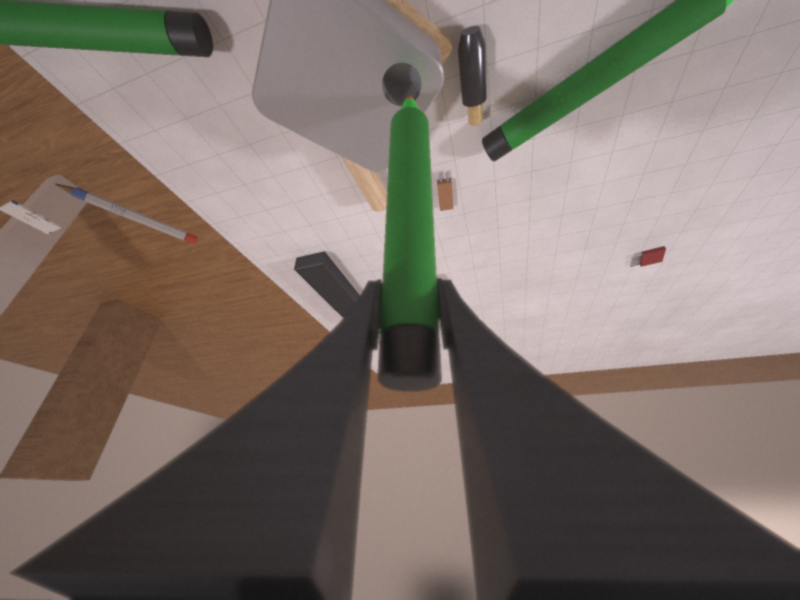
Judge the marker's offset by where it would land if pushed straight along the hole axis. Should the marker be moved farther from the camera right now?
No
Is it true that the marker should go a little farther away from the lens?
No
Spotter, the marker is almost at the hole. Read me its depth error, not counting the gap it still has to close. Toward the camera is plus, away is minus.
-5.1 mm
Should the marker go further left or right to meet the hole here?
left
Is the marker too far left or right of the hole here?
right
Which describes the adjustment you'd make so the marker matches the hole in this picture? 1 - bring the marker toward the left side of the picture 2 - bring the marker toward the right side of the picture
1
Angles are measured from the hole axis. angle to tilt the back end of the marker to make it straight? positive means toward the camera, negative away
+2°
